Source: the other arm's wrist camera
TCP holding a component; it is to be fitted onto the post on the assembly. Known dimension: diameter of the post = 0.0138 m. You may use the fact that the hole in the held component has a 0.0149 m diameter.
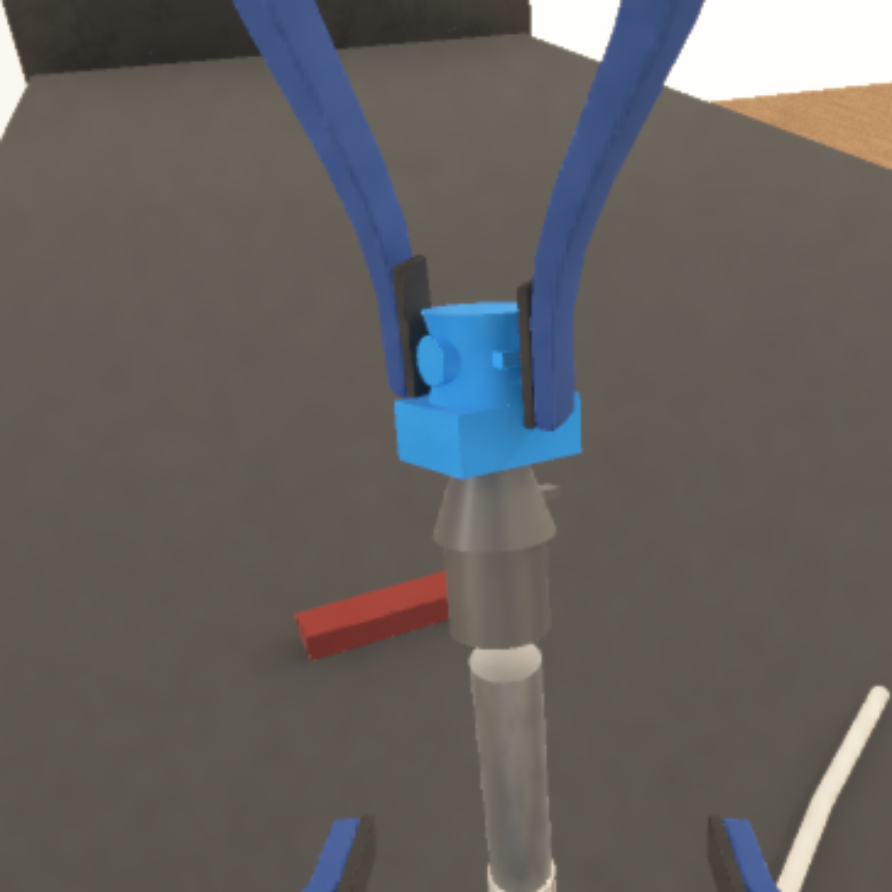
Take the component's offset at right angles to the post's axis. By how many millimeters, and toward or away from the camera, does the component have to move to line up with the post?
2.0 mm away from the camera.

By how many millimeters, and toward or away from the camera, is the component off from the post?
2.0 mm toward the camera.

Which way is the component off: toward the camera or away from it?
Toward the camera, 2.0 mm.

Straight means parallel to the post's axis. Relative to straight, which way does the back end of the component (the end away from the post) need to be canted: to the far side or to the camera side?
Camera side
